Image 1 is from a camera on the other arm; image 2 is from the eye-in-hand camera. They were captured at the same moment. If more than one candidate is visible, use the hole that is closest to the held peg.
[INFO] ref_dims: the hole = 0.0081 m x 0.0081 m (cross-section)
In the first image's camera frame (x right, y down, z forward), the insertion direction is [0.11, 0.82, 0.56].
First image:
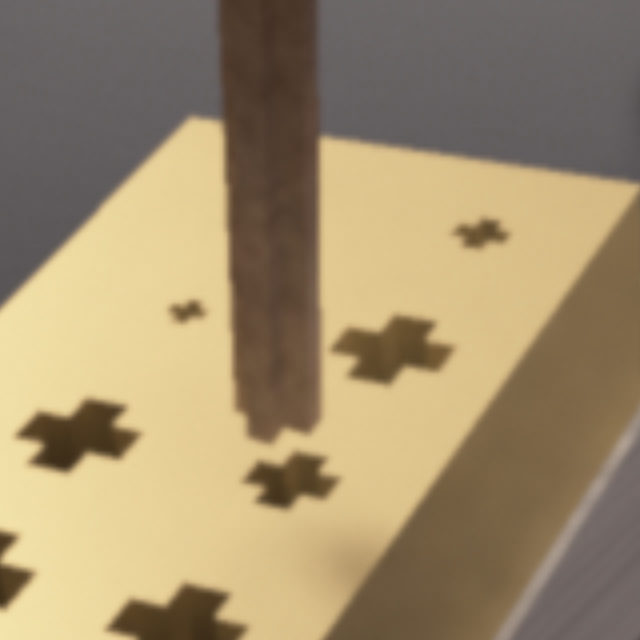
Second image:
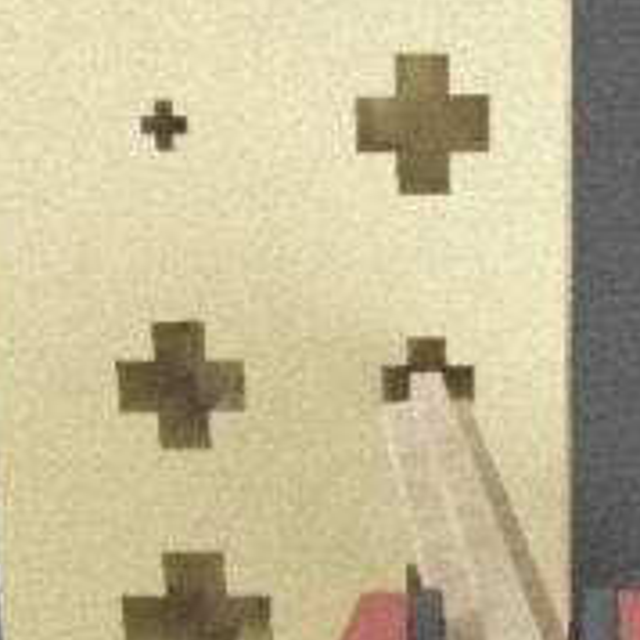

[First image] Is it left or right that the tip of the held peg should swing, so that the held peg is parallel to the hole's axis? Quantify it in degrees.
Right, 4 degrees
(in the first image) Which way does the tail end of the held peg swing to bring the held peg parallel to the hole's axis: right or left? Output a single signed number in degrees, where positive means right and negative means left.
-4
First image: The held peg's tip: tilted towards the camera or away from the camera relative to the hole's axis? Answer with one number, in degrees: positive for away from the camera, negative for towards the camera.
+10
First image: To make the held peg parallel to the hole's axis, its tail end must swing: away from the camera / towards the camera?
Away
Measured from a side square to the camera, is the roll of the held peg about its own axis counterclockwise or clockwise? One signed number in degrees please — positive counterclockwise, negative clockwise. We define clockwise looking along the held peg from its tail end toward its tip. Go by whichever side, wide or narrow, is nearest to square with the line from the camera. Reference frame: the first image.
-27
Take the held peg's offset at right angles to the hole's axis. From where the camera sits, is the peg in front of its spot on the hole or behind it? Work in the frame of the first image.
in front
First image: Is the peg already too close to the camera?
Yes
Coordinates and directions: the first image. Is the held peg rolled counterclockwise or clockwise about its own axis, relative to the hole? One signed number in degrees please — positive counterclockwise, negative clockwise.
0
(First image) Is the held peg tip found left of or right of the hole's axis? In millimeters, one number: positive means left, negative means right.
+0.5
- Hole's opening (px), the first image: (291, 479)
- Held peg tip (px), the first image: (278, 415)
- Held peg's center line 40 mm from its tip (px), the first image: (268, 32)
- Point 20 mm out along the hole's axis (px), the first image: (268, 286)
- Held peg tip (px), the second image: (425, 415)
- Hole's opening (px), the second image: (428, 385)
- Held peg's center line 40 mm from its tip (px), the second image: (486, 598)
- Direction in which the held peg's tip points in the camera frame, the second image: [-0.14, -0.44, 0.89]
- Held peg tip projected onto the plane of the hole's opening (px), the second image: (429, 399)
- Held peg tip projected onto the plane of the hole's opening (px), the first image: (286, 487)
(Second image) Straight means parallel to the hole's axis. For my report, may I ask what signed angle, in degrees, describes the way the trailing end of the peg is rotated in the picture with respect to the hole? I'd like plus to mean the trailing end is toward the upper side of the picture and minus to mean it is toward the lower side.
-6°
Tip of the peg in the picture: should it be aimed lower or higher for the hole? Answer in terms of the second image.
lower
